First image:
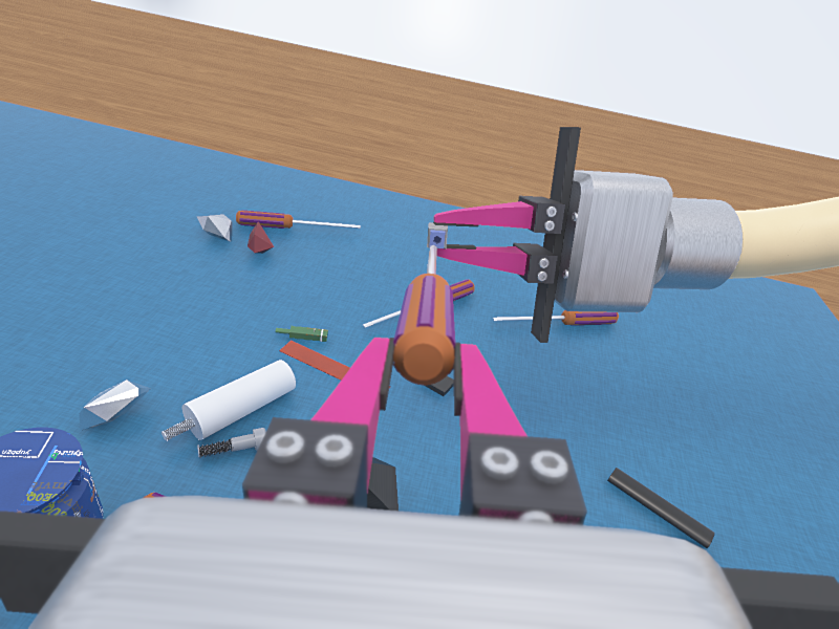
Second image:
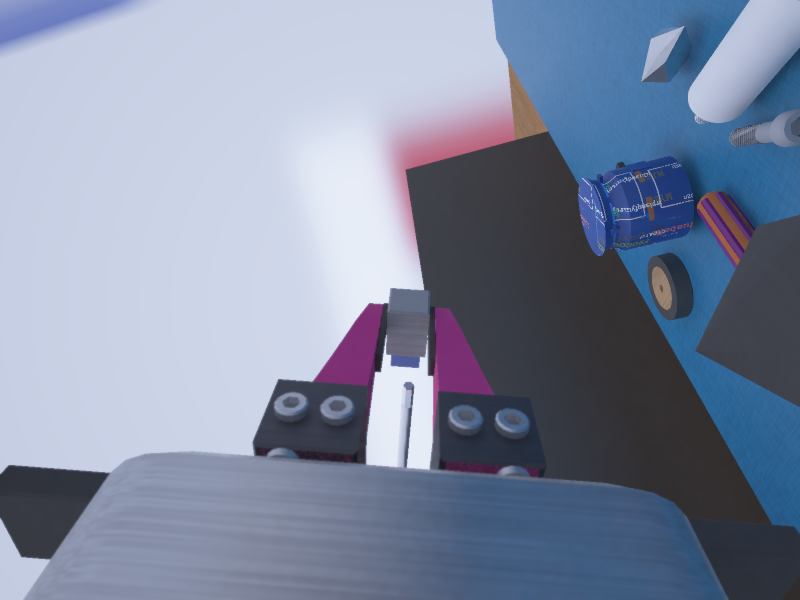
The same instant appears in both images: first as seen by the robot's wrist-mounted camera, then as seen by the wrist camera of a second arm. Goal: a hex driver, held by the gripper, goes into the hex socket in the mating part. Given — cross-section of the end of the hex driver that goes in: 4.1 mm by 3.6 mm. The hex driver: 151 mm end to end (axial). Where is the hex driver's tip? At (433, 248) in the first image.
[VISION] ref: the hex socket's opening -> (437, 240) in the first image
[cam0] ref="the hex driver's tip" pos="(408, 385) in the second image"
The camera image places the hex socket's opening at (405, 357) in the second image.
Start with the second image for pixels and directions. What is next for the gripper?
Roll the hex driver 5° counterclockwise, as seen from its back end. Move the hex driver 1.7 mm left and 1.9 mm to the near side. Then guide it straight in.
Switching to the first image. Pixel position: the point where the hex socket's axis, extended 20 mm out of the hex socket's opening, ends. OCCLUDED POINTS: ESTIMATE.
(437, 247)
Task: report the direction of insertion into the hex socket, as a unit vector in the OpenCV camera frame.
[0.04, -0.32, 0.95]
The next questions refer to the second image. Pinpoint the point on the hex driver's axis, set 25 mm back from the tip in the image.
(405, 429)
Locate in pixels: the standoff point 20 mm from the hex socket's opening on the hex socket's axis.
(402, 397)
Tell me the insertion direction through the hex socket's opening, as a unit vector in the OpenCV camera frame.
[0.04, -0.77, -0.64]
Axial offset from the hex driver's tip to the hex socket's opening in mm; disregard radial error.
15.4 mm
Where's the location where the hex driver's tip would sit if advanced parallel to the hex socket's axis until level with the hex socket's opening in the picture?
(411, 353)
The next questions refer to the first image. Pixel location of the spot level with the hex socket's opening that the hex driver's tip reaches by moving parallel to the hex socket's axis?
(433, 243)
